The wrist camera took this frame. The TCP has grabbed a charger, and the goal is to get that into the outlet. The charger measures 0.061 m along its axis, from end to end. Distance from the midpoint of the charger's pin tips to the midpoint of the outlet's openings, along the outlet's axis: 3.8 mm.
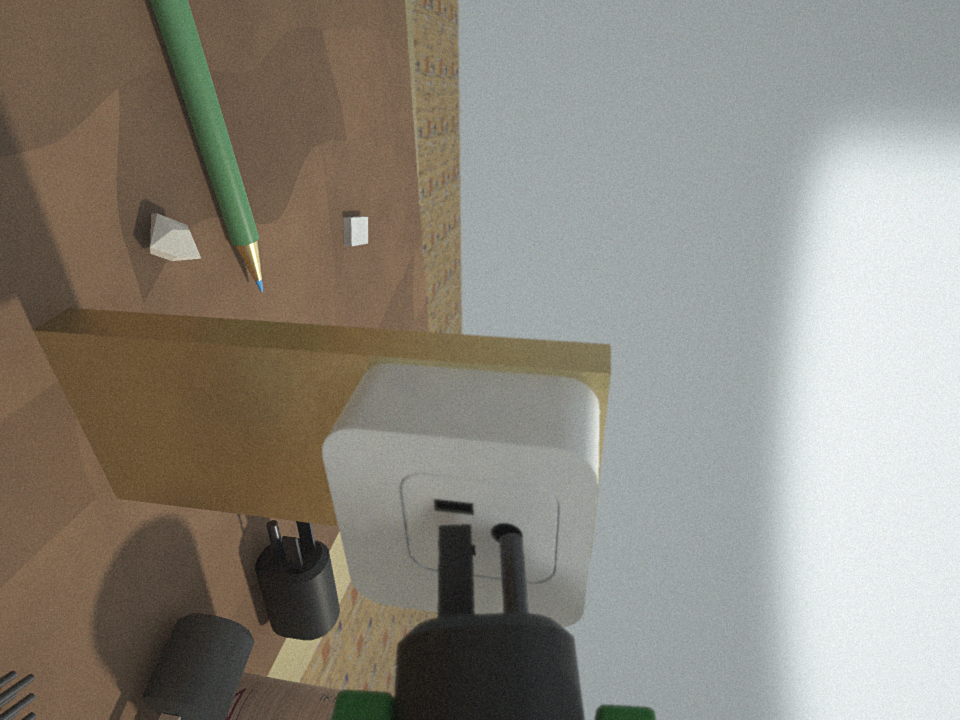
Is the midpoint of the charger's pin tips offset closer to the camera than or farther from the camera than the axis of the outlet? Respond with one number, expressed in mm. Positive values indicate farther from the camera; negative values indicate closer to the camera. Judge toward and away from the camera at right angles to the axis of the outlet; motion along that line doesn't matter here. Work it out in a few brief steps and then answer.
Tip at (481,538), outlet at (479,531)
Gap along the axis ≈ 3.8 mm
Pushed straight in, it lands at (485,524)
Its miss has a component of 8.2 px closer to the camera
Scale that way ≈ 3.21 px/mm
Offset = 8.2 / 3.21 = 2.6 mm
=> -2.6
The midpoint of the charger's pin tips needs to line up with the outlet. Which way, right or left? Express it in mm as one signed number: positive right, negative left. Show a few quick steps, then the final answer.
Tip at (481,538), outlet at (479,531)
Gap along the axis ≈ 3.8 mm
Pushed straight in, it lands at (485,524)
Its miss has a component of 4.4 px right
Scale that way ≈ 4.79 px/mm
Offset = 4.4 / 4.79 = 0.9 mm
=> -0.9
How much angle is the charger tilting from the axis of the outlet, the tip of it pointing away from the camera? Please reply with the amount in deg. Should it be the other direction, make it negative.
-14
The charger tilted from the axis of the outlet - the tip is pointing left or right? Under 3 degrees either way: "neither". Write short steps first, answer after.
Tip at (481,538)
30 mm back along its center line: (488,705)
If it were straight, that would be at (450,684)
The difference has a component of 43.3 px right
At about 6.06 px/mm, that's 43.3 / 6.06 = 7.1 mm
Its tail end leans asin(7.1 / 30) = 14° that way, so its tip points left
=> Left
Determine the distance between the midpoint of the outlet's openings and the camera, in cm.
13.2 cm
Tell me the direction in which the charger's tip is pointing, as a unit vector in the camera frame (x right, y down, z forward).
[-0.03, -0.75, 0.66]
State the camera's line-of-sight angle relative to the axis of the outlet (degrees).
50 degrees
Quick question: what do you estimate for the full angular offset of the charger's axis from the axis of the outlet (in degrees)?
20 degrees
